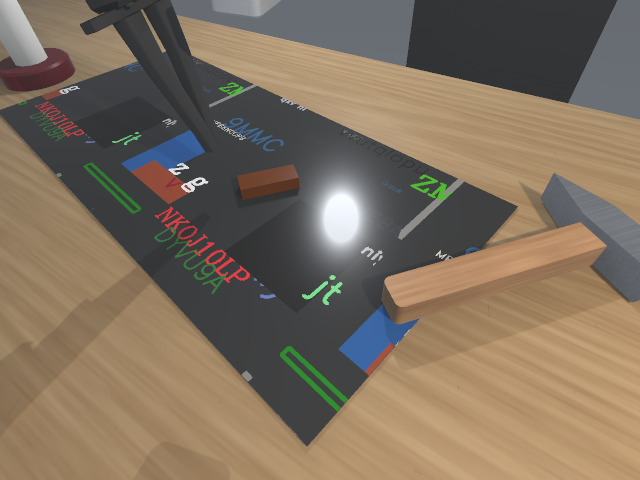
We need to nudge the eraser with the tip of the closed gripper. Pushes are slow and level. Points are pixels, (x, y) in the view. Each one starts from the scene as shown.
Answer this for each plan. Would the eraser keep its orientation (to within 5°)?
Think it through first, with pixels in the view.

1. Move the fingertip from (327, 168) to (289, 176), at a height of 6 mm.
Center of mass: (268, 181)
The line of the push goes through the center of mass.
That leaves almost no lever to turn it.
Answer: Yes.

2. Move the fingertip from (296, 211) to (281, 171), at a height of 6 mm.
Center of mass: (268, 181)
Looking along the push, its line passes 14 mm right of the center of mass.
Pushing on the right turns it counterclockwise.
Answer: No.

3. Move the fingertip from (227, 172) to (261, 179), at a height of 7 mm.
Center of mass: (268, 181)
The line of the push goes through the center of mass.
The fingertip meets that side 55° from head-on, so it slides along it, and the force ends up right of the center of mass.
That turns it counterclockwise.
Answer: No.

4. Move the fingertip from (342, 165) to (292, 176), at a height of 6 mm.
Center of mass: (268, 181)
The line of the push goes through the center of mass.
That leaves almost no lever to turn it.
Answer: Yes.

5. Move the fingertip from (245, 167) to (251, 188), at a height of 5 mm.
Center of mass: (268, 181)
Looking along the push, its line passes 17 mm right of the center of mass.
Pushing on the right turns it counterclockwise.
Answer: No.

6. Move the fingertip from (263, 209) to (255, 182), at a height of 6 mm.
Center of mass: (268, 181)
Looking along the push, its line passes 12 mm left of the center of mass.
Pushing on the left turns it clockwise.
Answer: No.
